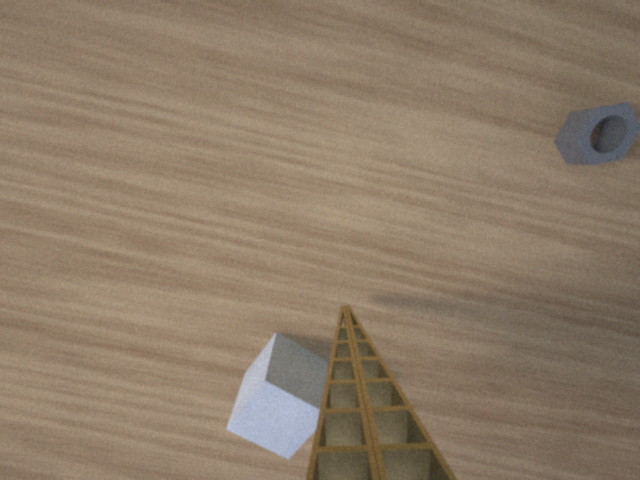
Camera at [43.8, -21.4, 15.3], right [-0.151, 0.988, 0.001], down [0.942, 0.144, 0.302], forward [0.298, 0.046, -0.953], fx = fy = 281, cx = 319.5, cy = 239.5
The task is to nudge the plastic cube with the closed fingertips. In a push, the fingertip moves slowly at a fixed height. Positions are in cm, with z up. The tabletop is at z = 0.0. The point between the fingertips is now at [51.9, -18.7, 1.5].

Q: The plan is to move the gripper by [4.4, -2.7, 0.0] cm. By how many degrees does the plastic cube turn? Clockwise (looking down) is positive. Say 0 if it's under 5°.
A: -13
